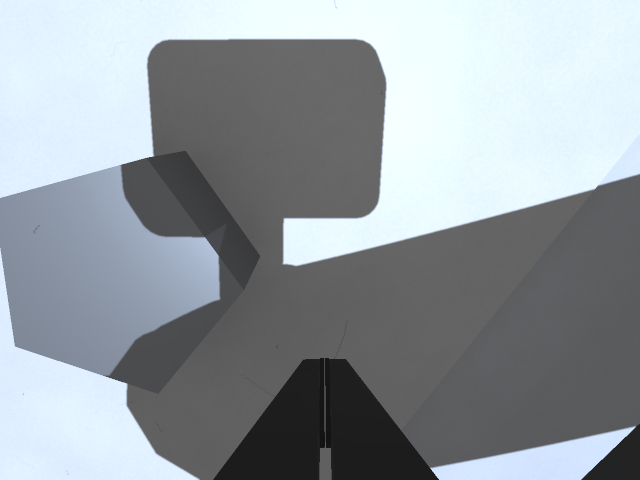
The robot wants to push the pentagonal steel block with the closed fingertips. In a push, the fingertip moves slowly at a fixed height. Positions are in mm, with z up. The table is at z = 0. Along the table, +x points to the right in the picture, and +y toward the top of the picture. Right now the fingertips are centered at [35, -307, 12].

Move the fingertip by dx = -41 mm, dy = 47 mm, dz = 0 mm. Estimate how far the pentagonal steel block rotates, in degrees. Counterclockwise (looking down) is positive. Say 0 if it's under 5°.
53
